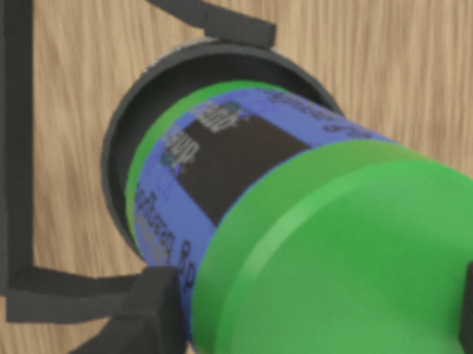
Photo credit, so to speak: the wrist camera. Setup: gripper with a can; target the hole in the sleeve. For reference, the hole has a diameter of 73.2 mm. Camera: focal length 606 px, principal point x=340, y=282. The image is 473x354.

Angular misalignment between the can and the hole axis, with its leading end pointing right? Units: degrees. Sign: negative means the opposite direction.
-16
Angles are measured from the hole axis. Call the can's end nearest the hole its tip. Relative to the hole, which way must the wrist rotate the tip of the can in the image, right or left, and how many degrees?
Right, 16 degrees
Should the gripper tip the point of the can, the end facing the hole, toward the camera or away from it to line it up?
Away from it
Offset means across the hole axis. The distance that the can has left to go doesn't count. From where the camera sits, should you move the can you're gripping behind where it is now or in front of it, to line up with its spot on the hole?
In front
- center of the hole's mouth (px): x=235, y=181
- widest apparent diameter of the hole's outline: 246 px
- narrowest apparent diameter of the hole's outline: 236 px
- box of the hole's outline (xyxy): [107, 52, 352, 290]
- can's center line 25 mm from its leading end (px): x=272, y=225
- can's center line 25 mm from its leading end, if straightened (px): x=245, y=223
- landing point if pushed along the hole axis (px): x=238, y=187
